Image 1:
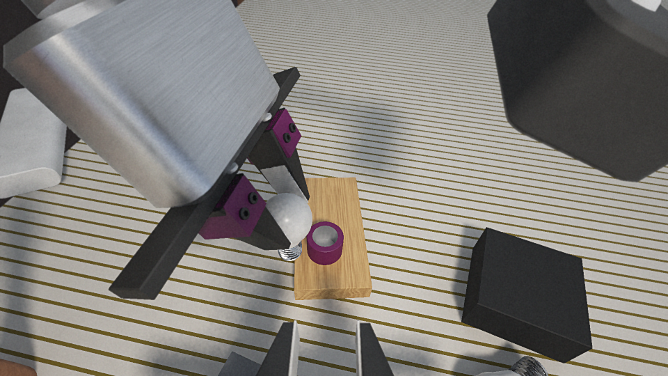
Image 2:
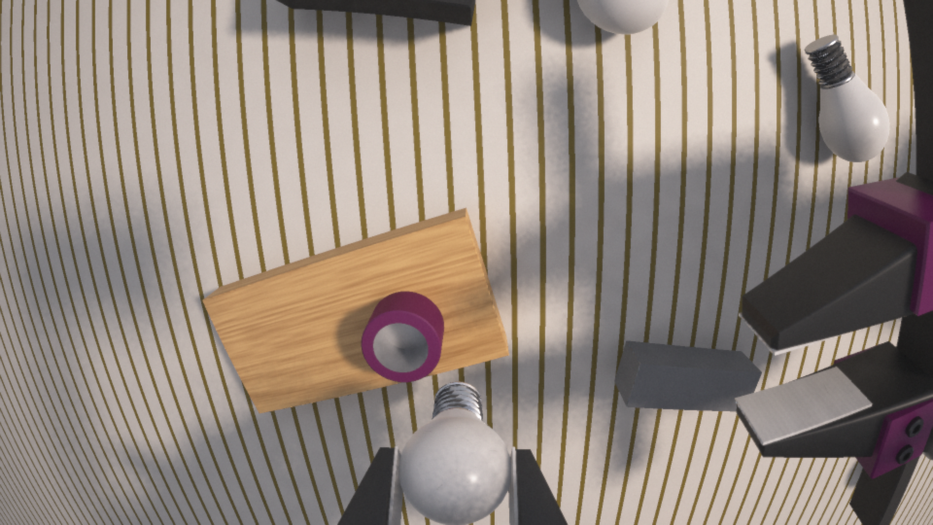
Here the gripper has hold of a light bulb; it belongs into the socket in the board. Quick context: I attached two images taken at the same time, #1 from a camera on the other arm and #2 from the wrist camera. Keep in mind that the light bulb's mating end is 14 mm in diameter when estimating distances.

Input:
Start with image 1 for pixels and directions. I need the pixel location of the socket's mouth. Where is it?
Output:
(325, 235)

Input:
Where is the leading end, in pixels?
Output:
(290, 251)

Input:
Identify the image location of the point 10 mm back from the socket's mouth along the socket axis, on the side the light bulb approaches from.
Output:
(325, 225)

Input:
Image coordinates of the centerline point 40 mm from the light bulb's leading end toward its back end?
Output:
(284, 206)

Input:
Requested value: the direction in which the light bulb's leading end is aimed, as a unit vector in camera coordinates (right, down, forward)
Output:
[-0.03, 0.68, 0.73]

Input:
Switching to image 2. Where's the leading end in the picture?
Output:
(458, 400)

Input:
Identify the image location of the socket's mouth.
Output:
(400, 348)

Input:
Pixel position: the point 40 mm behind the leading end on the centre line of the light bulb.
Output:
(454, 499)

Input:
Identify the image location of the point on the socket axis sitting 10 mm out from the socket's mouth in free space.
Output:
(395, 366)

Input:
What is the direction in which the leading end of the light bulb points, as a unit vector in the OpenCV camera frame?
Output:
[0.01, -0.31, 0.95]

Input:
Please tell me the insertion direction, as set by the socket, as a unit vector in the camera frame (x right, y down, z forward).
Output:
[0.02, -0.30, 0.95]

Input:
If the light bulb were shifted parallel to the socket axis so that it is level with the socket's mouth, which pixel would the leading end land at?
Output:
(458, 400)

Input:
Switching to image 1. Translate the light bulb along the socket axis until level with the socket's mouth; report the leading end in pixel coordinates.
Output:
(290, 251)

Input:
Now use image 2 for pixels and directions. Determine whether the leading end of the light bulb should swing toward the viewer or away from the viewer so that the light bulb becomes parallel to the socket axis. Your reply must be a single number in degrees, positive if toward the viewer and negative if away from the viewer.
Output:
0

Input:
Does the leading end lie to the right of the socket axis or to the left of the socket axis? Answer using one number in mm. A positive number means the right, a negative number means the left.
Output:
+18

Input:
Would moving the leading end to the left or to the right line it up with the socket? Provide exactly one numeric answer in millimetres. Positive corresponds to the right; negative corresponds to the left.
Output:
-18

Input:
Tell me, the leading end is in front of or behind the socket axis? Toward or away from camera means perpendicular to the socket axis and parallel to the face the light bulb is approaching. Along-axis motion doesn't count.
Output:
Behind

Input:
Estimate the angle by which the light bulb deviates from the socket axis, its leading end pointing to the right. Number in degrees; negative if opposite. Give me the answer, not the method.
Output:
0

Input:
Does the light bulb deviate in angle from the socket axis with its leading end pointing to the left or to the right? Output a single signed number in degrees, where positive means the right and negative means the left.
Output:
0
